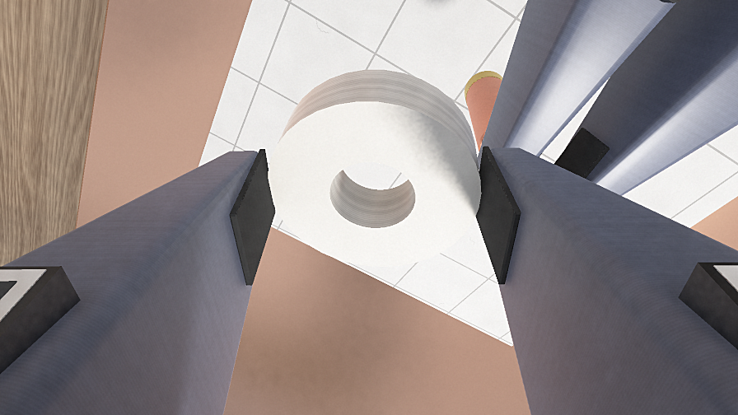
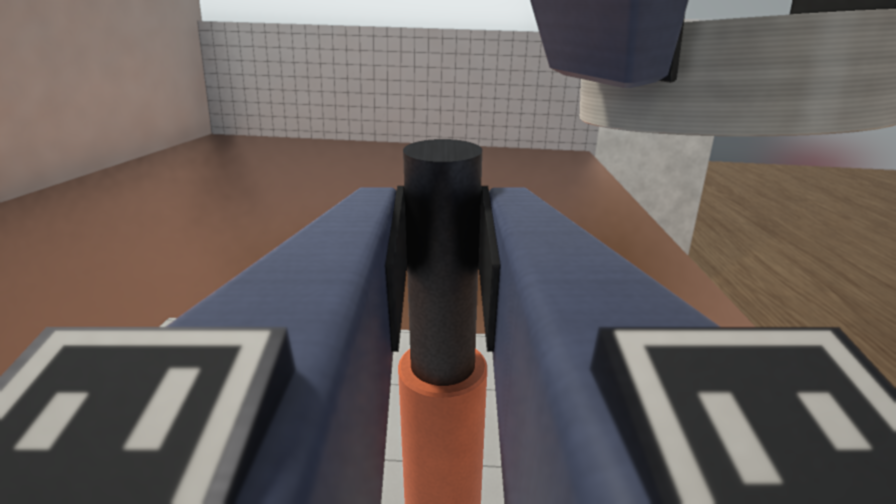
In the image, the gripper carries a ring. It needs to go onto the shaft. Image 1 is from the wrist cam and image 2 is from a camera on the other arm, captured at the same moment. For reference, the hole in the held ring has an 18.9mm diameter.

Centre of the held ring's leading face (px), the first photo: [377, 159]
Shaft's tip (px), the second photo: [442, 149]
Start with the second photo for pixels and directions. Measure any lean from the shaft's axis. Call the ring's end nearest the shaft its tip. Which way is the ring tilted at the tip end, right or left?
Right
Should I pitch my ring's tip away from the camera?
Yes.
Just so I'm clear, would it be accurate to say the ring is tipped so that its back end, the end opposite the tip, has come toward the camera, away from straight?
No
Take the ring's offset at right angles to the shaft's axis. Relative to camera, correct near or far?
Near
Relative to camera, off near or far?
Far
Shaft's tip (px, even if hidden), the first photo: [533, 221]
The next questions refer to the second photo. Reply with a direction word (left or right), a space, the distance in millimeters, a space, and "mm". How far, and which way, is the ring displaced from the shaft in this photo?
right 44.8 mm
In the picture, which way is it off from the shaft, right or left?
right
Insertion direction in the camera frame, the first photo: [0.10, -0.56, 0.82]
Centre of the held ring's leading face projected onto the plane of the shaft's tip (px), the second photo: [715, 148]
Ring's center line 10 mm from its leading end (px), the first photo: [373, 185]
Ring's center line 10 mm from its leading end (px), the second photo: [731, 51]
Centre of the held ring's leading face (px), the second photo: [723, 115]
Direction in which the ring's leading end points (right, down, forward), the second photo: [0.05, 0.94, 0.34]
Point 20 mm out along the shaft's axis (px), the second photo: [442, 21]
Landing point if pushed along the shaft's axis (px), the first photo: [379, 149]
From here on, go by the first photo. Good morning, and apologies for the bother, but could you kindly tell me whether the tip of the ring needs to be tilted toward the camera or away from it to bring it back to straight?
Away
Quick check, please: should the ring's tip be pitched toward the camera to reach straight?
No
